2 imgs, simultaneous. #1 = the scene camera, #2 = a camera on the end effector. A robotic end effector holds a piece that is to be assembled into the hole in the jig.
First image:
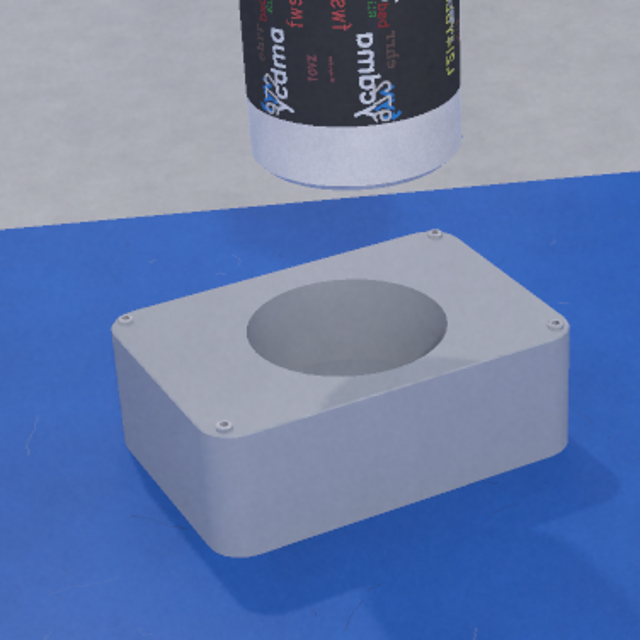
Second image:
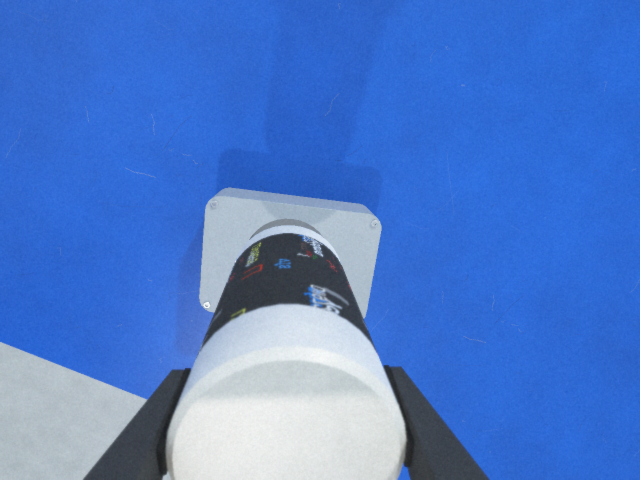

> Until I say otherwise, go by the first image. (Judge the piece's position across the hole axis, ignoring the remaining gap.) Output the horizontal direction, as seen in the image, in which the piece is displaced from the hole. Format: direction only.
right
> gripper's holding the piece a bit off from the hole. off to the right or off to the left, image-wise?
to the right
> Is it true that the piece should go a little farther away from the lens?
Yes
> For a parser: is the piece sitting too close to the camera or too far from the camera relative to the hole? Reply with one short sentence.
It is too close to the camera.
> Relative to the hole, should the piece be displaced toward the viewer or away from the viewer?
Away from the viewer
